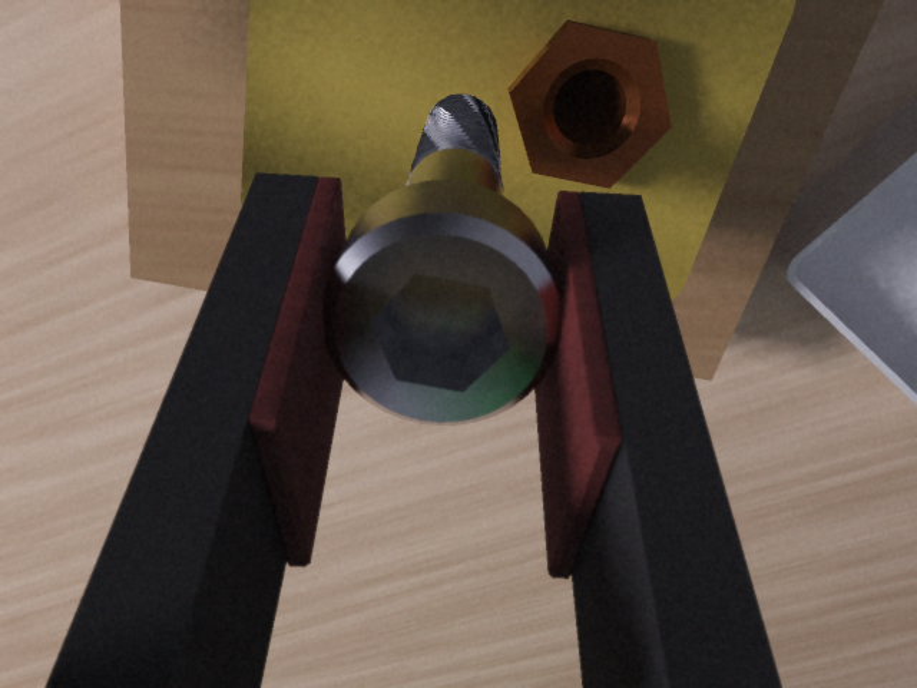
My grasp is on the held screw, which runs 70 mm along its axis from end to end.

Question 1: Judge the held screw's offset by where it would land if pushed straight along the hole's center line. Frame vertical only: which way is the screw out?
Toward the bottom
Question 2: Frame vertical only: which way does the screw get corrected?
Toward the top
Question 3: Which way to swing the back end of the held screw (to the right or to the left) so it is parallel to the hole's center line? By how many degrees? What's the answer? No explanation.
Right, 1°
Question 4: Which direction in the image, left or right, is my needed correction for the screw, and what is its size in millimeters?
Right, 22.7 mm
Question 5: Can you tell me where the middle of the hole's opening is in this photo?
(591, 110)
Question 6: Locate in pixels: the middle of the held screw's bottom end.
(461, 129)
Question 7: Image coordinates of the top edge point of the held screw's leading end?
(461, 93)
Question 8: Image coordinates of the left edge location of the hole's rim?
(554, 110)
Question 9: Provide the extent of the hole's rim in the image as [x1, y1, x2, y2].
[554, 71, 628, 147]
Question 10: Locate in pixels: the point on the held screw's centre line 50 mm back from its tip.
(450, 240)
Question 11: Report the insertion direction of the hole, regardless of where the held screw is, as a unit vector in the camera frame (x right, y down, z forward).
[0.00, -0.49, 0.87]
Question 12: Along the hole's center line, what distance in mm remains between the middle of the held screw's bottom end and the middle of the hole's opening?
Hard to tell when looking along the axis: roughly 0 to 12 mm. A side view would help.
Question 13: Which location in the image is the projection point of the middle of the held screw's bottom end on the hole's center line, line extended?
(600, 120)
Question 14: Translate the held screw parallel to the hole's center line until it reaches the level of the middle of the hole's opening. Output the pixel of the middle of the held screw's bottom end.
(461, 118)
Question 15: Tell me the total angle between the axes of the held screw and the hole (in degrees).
1°
